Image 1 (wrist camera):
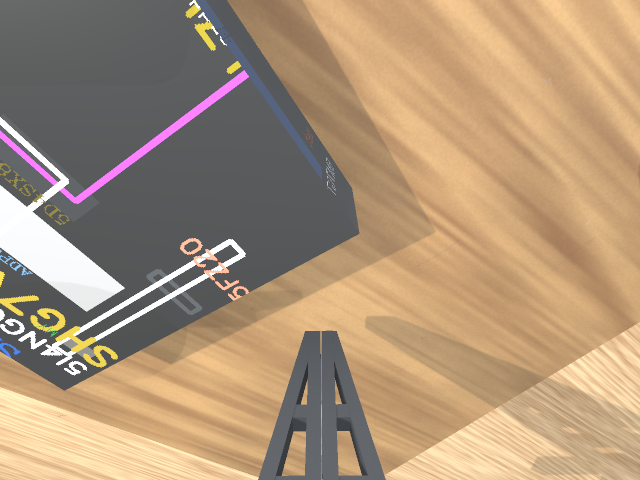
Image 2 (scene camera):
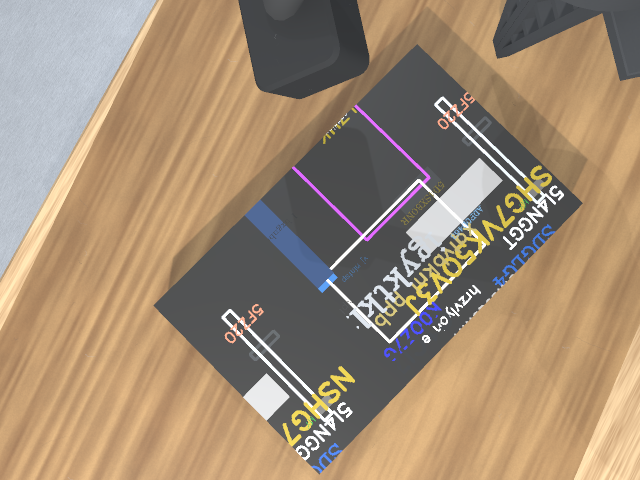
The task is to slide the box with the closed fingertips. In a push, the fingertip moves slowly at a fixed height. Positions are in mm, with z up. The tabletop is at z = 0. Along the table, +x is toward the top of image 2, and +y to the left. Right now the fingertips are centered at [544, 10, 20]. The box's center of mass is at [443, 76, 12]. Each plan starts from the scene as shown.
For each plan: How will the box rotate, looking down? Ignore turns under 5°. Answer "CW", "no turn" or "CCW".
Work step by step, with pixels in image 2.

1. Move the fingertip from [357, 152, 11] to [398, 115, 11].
Center of mass: [367, 255]
Path: [209, 433] to [286, 346]
The line of the push goes through the center of mass.
That leaves almost no lever to turn it.
Answer: no turn

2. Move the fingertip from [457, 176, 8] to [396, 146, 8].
Center of mass: [367, 255]
Path: [166, 228] to [224, 351]
Looking along the push, its line passes 84 mm right of the center of mass.
Pushing on the right turns it counterclockwise.
Answer: CCW

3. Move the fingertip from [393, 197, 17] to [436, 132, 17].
Center of mass: [367, 255]
Path: [114, 360] to [252, 270]
Looking along the push, its line passes 25 mm left of the center of mass.
Pushing on the left turns it clockwise.
Answer: CW

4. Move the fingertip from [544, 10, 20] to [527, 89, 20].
Center of mass: [367, 255]
Path: [500, 48] to [340, 82]
Looking along the push, its line passes 85 mm right of the center of mass.
Pushing on the right turns it counterclockwise.
Answer: CCW

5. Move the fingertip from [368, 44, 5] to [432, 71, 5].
Center of mass: [367, 255]
Path: [432, 408] to [376, 278]
The line of the push goes through the center of mass.
That leaves almost no lever to turn it.
Answer: no turn
